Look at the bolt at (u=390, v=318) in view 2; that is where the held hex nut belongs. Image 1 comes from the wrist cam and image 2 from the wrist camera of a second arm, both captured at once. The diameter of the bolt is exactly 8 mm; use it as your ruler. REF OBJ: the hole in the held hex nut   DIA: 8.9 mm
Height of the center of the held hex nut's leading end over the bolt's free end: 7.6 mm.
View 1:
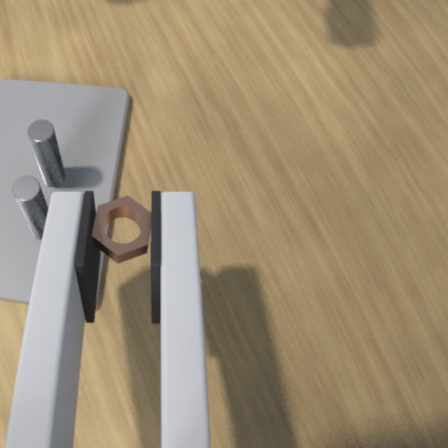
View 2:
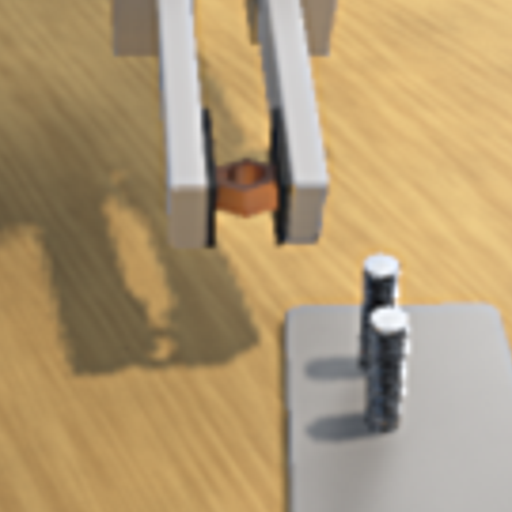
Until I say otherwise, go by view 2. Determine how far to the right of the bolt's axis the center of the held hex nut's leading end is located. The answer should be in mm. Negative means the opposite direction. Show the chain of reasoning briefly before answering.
Leading end at (247, 201), bolt at (390, 318)
Gap along the axis ≈ 7.6 mm
Pushed straight on, it lands at (248, 231)
Its miss has a component of 143.2 px to the left
Scale that way ≈ 4.76 px/mm
Offset = 143.2 / 4.76 = 30.1 mm
So: -30.1
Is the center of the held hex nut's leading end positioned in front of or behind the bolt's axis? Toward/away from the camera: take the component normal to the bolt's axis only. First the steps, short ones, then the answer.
View 2: leading end at (247, 201), bolt at (390, 318)
View 1: leading end at (122, 234), bolt at (40, 129)
Let g be the gap along the axis, d the offset away from view 2's camera, and s the offset to the right in view 2
s ≈ -30.1 mm
In view 2 it looks 23.1 mm out along the axis: 0.79 g + 0.62 d + 0.05 s = 23.1
In view 1 it looks -29.1 mm out along the axis: 0.58 g - 0.71 d + 0.39 s = -29.1
Solving: g = 7.3 mm, d = 30.4 mm
So: Behind
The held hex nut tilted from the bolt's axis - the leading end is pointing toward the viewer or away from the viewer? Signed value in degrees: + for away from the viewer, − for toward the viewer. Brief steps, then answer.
If it were straight, the held hex nut would be seen about 58° from end-on
It's seen about 60° from end-on
Its back end leans 60 - 58 = 2° away from the viewer, so its leading end points toward the viewer
So: -2
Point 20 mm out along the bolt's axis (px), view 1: (28, 86)
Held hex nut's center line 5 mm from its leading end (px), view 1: (122, 227)
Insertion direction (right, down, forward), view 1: [-0.04, 0.46, 0.89]
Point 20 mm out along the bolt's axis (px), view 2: (396, 236)
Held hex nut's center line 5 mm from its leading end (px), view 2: (246, 181)
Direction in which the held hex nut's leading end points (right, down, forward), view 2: [0.00, 0.81, 0.58]
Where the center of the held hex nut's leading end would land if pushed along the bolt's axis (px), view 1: (123, 246)
